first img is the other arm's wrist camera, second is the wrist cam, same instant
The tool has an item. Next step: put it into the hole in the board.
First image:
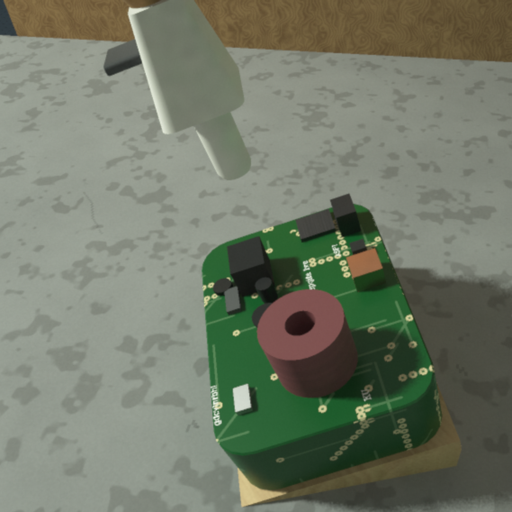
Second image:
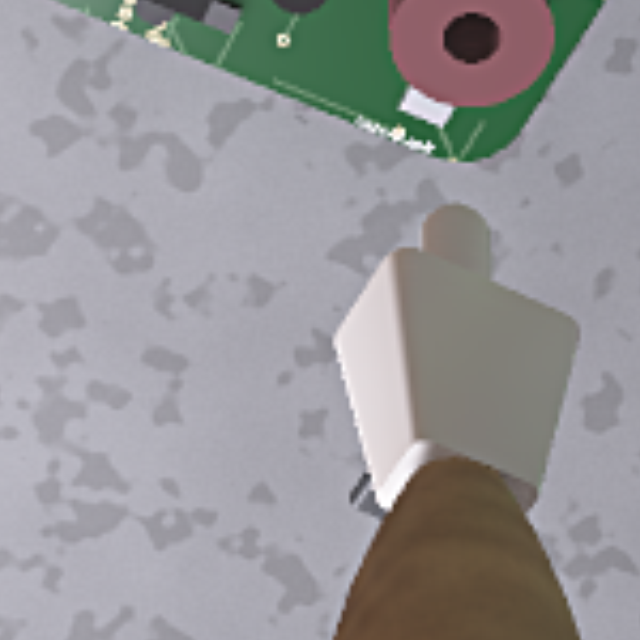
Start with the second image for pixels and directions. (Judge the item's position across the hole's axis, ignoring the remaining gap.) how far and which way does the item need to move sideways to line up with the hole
4 mm right

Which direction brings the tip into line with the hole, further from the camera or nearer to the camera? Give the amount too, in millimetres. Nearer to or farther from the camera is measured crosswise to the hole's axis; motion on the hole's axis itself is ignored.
further, 3 mm
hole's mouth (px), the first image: (299, 323)
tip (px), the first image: (236, 170)
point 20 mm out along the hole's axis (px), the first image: (270, 255)
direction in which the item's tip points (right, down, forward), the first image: [0.28, 0.65, 0.70]
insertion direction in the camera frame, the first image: [0.24, 0.62, 0.75]
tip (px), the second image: (455, 227)
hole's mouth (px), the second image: (472, 38)
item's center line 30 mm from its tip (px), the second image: (457, 520)
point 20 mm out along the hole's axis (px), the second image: (489, 142)
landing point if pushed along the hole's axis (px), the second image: (432, 23)
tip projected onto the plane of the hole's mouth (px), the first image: (295, 306)
